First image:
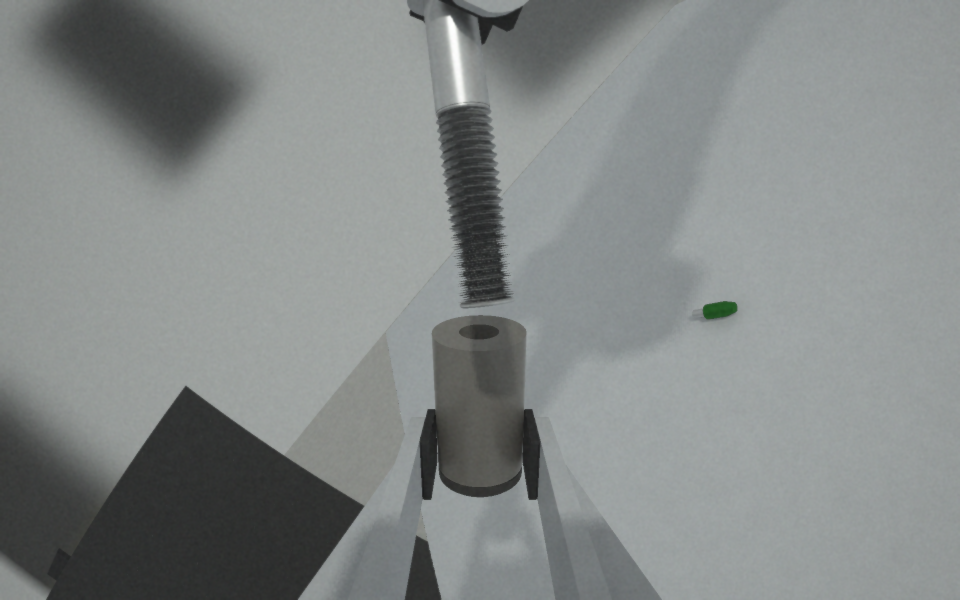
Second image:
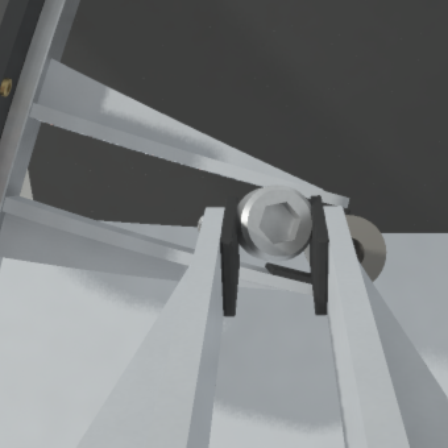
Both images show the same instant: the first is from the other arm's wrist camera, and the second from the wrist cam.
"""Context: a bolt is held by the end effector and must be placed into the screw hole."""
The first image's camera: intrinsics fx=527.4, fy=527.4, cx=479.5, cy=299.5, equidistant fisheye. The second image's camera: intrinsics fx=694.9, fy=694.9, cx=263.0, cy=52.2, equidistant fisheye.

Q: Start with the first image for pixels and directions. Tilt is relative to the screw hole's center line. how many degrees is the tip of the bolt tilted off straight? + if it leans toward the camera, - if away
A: +15°

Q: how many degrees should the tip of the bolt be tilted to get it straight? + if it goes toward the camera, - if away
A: -15°

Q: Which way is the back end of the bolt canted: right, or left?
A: It's canted left.

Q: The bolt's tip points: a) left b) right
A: b

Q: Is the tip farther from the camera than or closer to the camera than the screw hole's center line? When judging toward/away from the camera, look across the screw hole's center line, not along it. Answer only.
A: closer

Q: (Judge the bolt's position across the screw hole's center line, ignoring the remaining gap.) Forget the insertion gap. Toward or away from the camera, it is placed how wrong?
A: Too much toward the camera

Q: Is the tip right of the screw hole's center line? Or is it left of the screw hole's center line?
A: right

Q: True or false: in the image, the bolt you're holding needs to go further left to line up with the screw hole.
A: True

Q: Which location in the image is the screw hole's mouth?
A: (479, 331)

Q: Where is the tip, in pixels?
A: (487, 304)

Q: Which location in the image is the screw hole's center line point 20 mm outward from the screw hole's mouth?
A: (478, 237)

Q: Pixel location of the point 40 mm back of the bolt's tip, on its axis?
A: (452, 33)

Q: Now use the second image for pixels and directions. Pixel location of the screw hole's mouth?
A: (348, 253)

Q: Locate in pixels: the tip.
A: (213, 227)

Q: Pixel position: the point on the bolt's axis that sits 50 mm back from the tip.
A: (276, 223)

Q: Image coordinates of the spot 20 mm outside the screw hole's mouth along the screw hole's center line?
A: (357, 259)

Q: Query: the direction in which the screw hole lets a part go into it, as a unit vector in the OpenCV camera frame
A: [0.01, 0.22, 0.98]

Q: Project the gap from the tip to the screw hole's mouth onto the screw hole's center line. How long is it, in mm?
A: 18 mm

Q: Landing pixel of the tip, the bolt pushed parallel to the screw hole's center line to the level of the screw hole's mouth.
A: (219, 225)

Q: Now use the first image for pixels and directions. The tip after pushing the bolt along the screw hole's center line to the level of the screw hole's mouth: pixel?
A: (487, 415)
